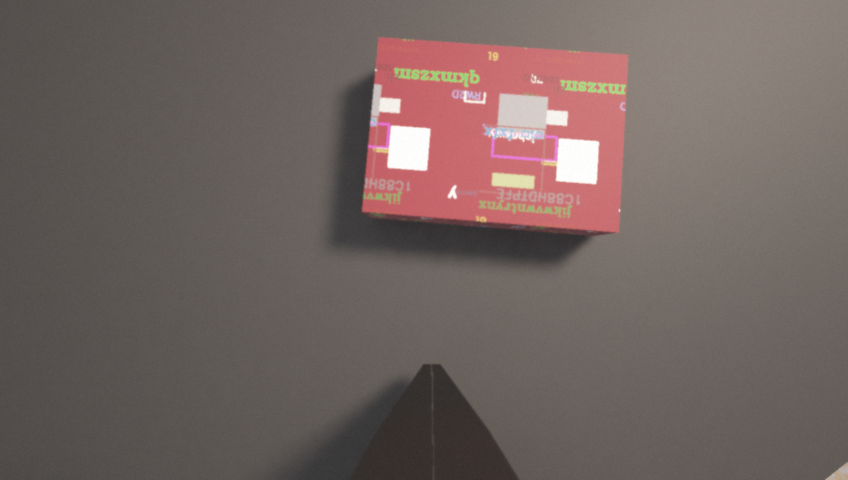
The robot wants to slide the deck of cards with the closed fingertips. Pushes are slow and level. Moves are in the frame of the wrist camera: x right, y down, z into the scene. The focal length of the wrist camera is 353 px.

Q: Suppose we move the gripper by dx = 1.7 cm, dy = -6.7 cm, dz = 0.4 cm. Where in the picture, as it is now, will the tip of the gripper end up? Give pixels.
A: (478, 178)

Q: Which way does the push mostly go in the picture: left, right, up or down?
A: up

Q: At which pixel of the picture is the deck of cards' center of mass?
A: (491, 141)

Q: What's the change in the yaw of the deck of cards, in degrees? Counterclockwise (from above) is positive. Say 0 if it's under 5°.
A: 0
